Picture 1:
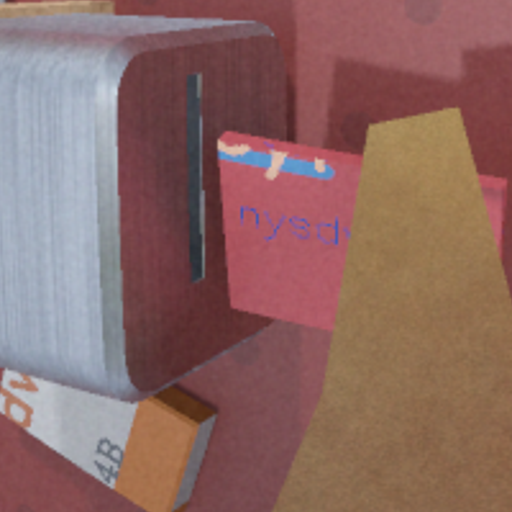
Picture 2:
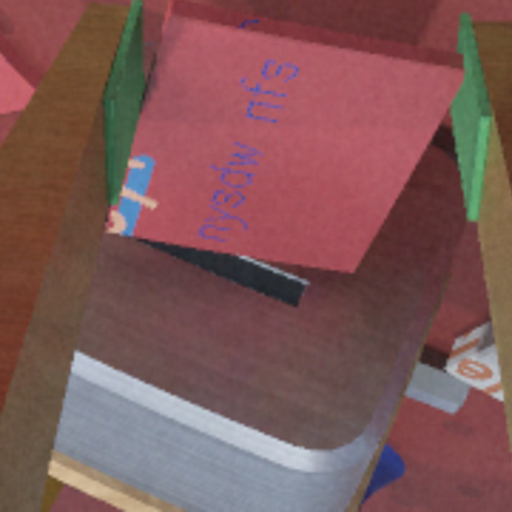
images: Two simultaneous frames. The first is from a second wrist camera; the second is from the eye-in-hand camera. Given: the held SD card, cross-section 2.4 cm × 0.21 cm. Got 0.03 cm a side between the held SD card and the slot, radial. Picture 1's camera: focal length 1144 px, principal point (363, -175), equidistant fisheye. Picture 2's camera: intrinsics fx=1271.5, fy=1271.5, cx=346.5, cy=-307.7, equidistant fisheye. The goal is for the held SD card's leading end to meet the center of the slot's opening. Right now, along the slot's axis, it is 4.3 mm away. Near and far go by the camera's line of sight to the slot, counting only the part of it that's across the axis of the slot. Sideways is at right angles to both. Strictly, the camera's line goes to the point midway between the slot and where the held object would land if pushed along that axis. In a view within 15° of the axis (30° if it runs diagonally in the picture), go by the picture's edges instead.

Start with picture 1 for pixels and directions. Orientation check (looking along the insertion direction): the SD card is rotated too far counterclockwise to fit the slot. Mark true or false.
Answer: True

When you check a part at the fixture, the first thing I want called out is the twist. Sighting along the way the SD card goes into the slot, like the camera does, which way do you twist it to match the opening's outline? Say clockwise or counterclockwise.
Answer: clockwise

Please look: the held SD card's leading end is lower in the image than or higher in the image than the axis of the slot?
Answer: lower

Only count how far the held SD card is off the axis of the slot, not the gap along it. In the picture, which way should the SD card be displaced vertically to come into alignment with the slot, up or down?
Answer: Up

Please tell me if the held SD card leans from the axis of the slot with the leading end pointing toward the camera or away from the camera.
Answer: toward

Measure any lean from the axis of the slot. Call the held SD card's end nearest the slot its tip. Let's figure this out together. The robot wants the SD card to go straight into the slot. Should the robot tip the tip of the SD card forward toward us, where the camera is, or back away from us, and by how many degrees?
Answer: Back away from us, 8.5 degrees.

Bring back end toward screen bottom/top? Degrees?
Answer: Toward screen top, 4.7°

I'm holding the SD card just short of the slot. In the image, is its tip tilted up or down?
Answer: Up

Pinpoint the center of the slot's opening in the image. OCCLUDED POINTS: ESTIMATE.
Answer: (195, 179)

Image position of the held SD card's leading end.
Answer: (227, 223)

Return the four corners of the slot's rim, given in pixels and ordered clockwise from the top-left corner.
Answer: (187, 76), (200, 74), (204, 277), (191, 283)

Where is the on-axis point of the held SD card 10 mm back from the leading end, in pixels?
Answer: (308, 240)

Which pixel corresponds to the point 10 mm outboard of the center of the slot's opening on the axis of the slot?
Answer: (270, 188)

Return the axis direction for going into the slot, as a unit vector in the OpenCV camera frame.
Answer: [-0.91, 0.05, 0.41]

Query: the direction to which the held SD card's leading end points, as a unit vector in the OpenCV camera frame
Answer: [-0.95, -0.08, 0.30]

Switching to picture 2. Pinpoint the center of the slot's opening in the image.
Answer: (185, 246)

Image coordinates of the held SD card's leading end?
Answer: (231, 246)

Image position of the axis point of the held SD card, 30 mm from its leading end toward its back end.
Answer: (315, 52)

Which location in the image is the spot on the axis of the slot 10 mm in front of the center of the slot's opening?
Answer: (189, 197)

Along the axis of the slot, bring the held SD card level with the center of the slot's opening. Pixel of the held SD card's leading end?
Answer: (228, 265)

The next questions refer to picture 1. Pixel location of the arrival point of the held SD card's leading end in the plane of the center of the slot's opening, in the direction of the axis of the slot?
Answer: (195, 218)
